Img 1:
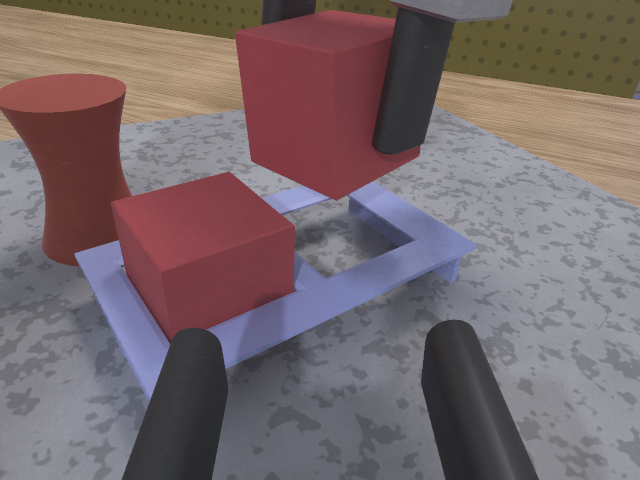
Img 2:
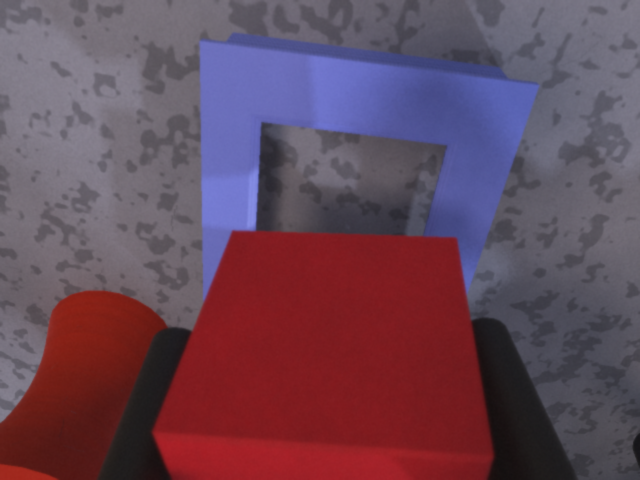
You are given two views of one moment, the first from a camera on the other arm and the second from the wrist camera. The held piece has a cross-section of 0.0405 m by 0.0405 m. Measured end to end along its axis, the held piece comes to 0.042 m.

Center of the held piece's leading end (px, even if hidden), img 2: (343, 311)
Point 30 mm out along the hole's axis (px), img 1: (343, 155)
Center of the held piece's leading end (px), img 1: (334, 160)

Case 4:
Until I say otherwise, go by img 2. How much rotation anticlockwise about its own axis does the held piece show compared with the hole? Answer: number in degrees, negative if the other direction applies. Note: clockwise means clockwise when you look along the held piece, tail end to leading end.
+8

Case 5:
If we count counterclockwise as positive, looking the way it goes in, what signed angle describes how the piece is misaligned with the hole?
8°
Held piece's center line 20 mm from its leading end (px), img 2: (336, 393)

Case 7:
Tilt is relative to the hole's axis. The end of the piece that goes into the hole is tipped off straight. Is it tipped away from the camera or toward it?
toward

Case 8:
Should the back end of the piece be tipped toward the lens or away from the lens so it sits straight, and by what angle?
Toward the lens, 4°
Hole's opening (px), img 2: (342, 215)
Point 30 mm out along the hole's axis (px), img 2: (340, 294)

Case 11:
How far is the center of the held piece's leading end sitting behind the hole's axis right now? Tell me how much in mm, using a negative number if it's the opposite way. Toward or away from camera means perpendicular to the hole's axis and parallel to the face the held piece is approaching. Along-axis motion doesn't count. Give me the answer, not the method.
+5

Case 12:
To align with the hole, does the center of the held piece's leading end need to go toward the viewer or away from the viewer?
Toward
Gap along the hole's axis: 30 mm
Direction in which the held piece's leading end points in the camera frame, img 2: [0.09, -0.60, 0.79]
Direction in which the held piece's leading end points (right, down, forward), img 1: [0.04, 0.82, 0.57]
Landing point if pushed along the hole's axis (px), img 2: (344, 231)

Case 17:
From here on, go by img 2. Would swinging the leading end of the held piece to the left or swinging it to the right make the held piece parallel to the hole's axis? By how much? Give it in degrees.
Left, 3 degrees

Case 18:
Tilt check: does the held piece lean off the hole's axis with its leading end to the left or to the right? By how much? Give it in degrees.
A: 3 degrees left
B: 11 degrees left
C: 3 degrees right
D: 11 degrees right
C
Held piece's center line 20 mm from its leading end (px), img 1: (333, 102)
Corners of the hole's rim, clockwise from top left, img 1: (259, 218), (345, 190), (416, 237), (325, 276)
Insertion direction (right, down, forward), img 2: [0.04, -0.55, 0.83]
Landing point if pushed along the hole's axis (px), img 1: (329, 232)
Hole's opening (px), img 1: (337, 227)
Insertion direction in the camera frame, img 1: [-0.05, 0.82, 0.57]
